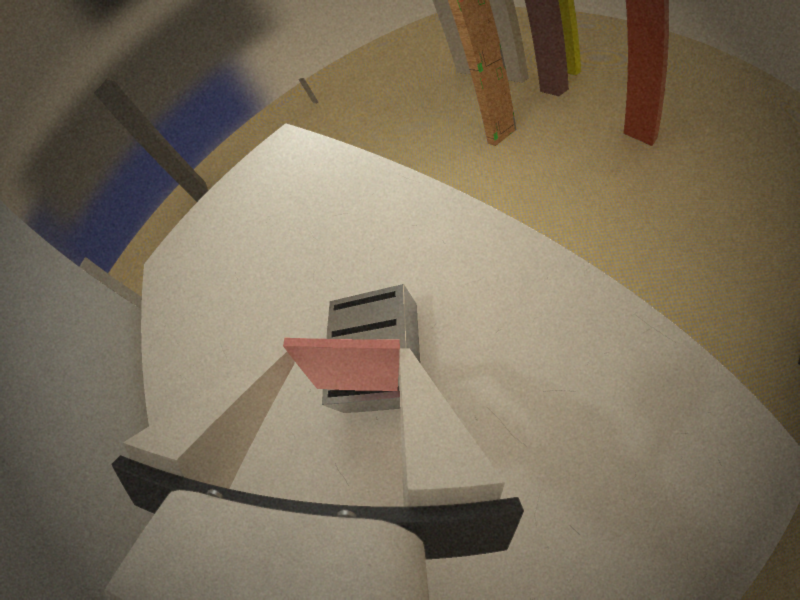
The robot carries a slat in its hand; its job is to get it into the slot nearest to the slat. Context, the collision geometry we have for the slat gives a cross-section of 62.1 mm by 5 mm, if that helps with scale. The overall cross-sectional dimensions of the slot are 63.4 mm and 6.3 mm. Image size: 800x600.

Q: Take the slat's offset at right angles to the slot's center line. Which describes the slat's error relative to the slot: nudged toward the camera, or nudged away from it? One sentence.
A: It's nudged toward the camera.
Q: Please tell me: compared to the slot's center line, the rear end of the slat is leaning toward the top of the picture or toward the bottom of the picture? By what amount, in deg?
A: 11 degrees up
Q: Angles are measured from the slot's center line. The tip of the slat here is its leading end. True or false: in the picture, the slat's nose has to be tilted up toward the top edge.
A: True
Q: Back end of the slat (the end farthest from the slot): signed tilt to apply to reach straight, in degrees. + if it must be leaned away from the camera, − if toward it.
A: 19°
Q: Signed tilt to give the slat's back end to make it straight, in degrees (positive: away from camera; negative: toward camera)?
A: +19°
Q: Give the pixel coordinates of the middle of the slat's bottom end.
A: (356, 387)
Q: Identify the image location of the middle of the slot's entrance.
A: (361, 390)
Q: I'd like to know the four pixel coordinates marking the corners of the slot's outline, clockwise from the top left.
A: (327, 390), (398, 382), (398, 390), (327, 397)
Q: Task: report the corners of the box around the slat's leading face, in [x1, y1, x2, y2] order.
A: [316, 382, 397, 390]
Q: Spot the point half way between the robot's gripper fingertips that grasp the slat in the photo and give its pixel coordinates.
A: (345, 356)
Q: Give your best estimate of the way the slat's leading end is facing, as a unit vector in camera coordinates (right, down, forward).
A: [-0.02, 0.52, 0.85]
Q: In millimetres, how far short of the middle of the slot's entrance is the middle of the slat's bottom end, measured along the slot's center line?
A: 12.7 mm
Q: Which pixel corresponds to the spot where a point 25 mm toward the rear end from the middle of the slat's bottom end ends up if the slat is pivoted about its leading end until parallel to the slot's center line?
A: (340, 378)
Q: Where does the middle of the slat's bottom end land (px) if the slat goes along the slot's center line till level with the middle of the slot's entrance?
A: (364, 391)
